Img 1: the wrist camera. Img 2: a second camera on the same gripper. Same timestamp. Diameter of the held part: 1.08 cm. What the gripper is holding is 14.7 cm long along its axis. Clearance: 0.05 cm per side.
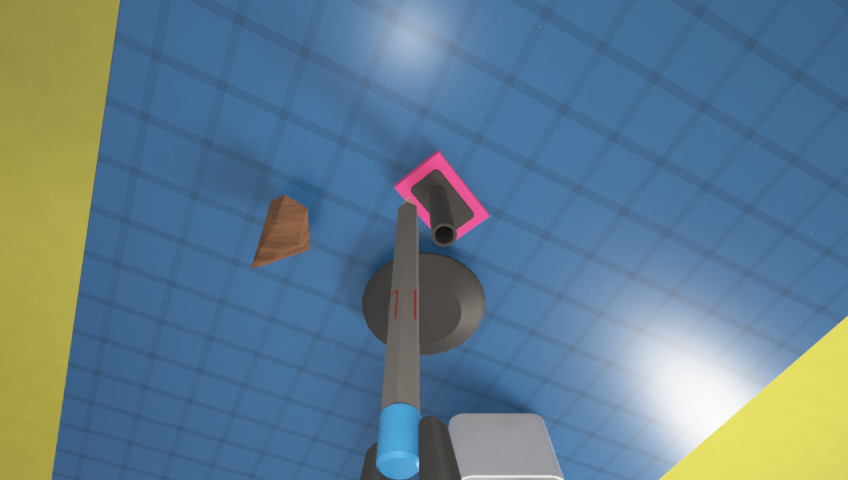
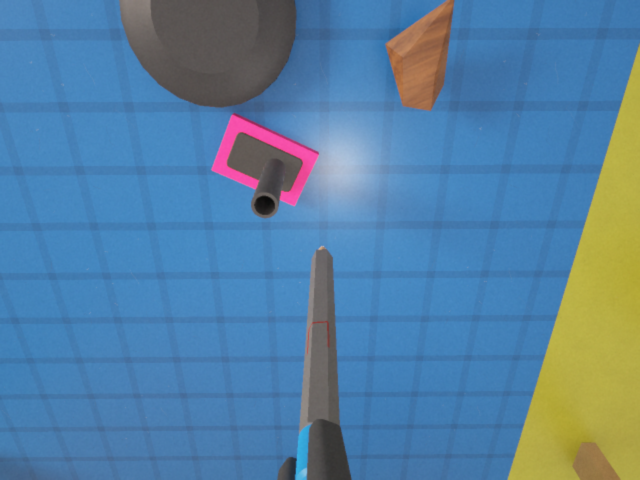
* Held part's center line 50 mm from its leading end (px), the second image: (321, 289)

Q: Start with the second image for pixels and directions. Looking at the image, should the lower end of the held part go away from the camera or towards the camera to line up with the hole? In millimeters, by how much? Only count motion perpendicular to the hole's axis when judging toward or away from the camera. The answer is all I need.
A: Towards, 13.8 mm

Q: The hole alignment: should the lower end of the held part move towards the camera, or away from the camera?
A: Towards
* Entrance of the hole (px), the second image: (264, 205)
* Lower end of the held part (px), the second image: (322, 246)
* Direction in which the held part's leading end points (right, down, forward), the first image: [0.01, -0.52, 0.85]

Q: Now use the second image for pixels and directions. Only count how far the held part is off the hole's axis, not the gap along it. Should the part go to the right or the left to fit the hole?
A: It should go to the left.

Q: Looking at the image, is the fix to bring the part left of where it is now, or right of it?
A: The fix is to bring it left.
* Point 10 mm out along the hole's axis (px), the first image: (445, 242)
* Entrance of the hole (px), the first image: (444, 235)
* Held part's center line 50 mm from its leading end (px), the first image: (406, 247)

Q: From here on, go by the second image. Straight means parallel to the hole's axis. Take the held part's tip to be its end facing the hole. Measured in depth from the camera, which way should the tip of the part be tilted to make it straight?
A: Toward the camera

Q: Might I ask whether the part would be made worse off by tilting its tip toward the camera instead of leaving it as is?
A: No
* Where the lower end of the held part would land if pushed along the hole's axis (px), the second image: (321, 233)
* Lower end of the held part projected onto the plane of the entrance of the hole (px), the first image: (408, 188)

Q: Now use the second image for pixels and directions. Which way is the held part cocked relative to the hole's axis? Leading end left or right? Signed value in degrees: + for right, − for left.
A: 2

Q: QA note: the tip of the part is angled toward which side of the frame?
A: Right
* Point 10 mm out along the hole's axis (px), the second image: (262, 212)
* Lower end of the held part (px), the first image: (408, 198)
